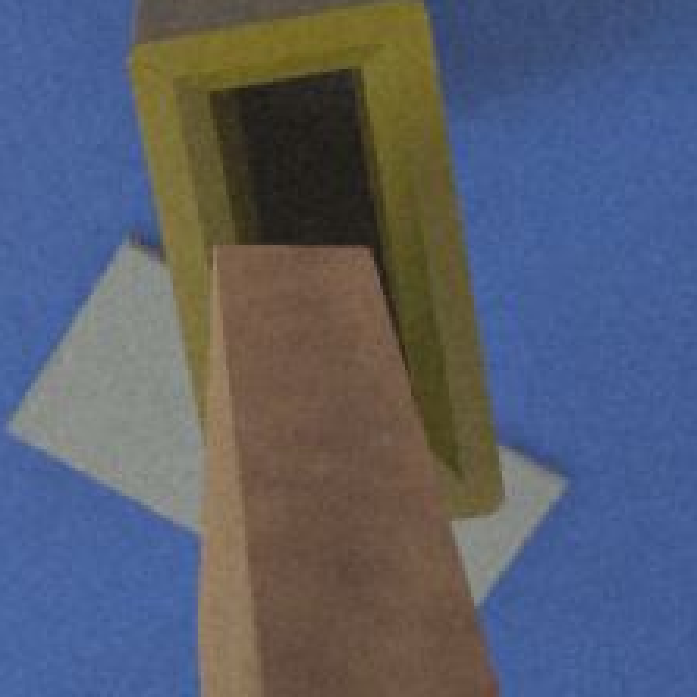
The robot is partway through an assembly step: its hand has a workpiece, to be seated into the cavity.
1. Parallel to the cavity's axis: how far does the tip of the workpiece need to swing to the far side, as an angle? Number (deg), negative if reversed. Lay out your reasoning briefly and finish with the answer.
Tip at (279, 437)
20 mm back along its center line: (311, 650)
If it were straight, that would be at (294, 640)
The difference has a component of 11.7 px to the far side
At about 17.11 px/mm, that's 11.7 / 17.11 = 0.7 mm
Its tail end leans asin(0.7 / 20) = 2° that way, so its tip points to the near side
So: 2
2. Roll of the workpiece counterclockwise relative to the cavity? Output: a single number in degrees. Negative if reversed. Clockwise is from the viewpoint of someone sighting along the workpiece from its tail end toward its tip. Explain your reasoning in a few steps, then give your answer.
Across its tip, its midline runs from (218, 436) to (340, 438)
Matched to the cavity, that would run from (219, 448) to (339, 427)
So it's rolled about 12° clockwise
So: -12
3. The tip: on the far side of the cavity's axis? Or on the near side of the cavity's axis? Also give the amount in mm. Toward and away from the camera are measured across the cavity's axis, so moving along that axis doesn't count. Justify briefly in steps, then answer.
Tip at (279, 437), cavity at (321, 286)
Gap along the axis ≈ 8.0 mm
Pushed straight in, it lands at (274, 375)
Its miss has a component of 84.0 px to the far side
Scale that way ≈ 13.96 px/mm
Offset = 84.0 / 13.96 = 6.0 mm
So: 6.0 mm to the far side
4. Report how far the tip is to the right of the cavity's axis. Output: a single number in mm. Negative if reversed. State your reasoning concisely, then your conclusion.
Tip at (279, 437), cavity at (321, 286)
Gap along the axis ≈ 8.0 mm
Pushed straight in, it lands at (274, 375)
Its miss has a component of 55.8 px left
Scale that way ≈ 15.26 px/mm
Offset = 55.8 / 15.26 = 3.7 mm
So: -3.7
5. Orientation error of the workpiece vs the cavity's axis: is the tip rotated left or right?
Left
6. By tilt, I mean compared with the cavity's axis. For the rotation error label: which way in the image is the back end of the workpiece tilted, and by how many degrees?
Right, 2°
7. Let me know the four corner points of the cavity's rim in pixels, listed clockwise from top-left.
(208, 102), (364, 76), (429, 462), (281, 484)
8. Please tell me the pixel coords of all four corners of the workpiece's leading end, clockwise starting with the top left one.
(227, 251), (352, 253), (328, 613), (211, 611)
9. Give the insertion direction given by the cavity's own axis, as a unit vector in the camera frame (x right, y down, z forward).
[0.03, -0.24, 0.97]
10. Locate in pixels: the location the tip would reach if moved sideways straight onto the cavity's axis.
(329, 343)
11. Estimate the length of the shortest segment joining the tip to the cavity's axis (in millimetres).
7.0
